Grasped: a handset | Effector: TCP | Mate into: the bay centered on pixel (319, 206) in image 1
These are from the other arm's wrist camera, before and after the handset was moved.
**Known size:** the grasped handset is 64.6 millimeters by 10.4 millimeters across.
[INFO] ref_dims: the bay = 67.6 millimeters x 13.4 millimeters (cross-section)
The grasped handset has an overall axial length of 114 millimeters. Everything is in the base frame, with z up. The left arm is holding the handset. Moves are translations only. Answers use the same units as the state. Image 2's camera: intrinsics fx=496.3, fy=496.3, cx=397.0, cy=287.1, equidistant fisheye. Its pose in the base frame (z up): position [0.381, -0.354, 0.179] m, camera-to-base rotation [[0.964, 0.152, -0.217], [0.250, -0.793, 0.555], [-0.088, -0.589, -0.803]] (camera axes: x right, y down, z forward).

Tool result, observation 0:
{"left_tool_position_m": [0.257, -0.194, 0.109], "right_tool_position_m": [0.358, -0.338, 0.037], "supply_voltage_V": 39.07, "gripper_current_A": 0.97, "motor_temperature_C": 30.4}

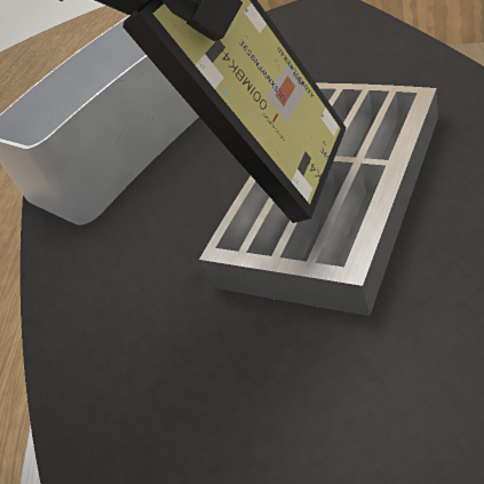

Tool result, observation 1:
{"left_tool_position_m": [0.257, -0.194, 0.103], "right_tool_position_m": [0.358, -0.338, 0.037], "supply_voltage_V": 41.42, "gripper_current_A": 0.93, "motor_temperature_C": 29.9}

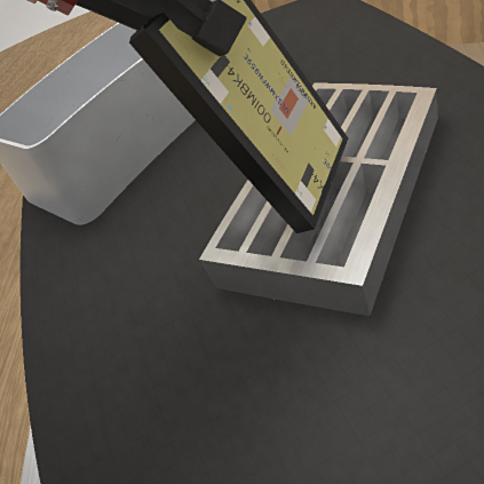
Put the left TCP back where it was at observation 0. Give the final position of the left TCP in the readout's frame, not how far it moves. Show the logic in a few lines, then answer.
Now at [0.257, -0.194, 0.103]
Move by [0.000, 0.000, 0.006]
x: 0.257 + 0.000 = 0.257
y: -0.194 + 0.000 = -0.194
z: 0.103 + 0.006 = 0.109
So: [0.257, -0.194, 0.109]
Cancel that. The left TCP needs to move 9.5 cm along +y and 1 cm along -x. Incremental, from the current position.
[-0.010, 0.095, 0.000]
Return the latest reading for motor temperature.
29.9 C
